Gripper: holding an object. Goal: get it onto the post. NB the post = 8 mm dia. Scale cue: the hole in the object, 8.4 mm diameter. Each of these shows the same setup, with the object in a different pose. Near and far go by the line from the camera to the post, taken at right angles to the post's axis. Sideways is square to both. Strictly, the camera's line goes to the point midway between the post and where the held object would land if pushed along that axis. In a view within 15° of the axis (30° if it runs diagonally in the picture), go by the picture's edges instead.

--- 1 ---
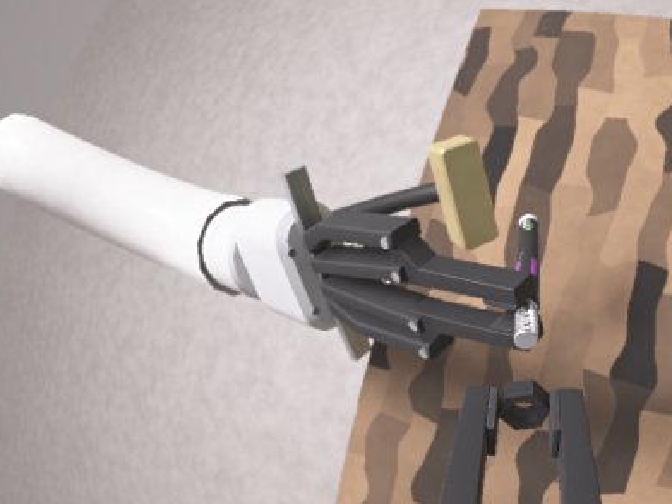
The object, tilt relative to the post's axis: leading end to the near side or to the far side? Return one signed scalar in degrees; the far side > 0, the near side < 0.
0
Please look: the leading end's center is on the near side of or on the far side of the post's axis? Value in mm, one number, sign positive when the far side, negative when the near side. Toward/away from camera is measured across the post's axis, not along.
0.0
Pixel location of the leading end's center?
(524, 396)
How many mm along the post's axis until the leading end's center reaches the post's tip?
27.0 mm

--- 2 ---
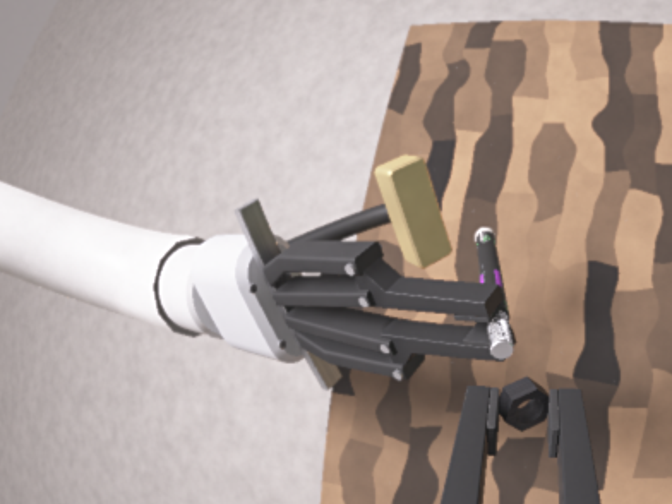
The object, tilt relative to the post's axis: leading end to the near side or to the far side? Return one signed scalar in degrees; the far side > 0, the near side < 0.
0
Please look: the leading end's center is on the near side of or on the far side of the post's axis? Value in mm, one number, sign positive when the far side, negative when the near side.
-4.3
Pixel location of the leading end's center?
(519, 397)
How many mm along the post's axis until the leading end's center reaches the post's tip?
29.1 mm

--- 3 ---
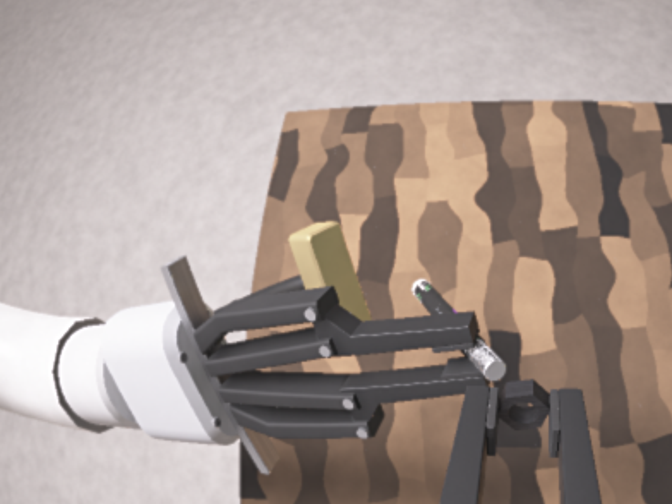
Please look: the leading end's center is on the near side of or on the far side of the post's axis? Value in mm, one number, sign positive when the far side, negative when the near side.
-3.3
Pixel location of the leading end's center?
(524, 396)
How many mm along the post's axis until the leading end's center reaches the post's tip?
24.2 mm

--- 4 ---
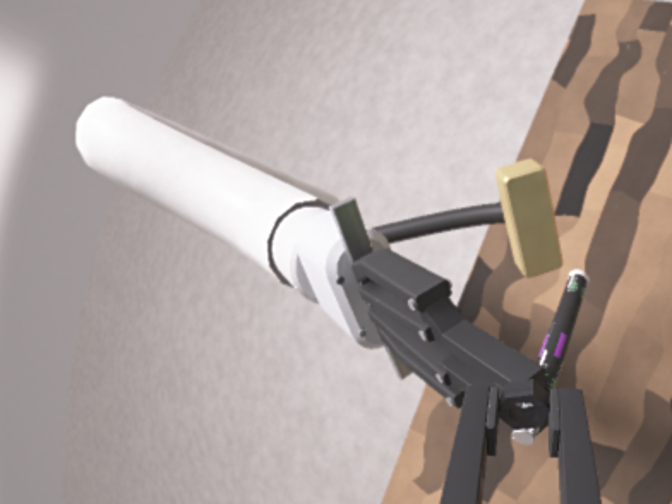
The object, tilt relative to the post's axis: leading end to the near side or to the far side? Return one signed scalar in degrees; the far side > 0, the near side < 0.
8
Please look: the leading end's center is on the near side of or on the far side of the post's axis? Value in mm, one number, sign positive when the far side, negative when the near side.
-26.5
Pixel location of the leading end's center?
(524, 396)
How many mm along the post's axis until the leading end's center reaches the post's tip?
5.1 mm
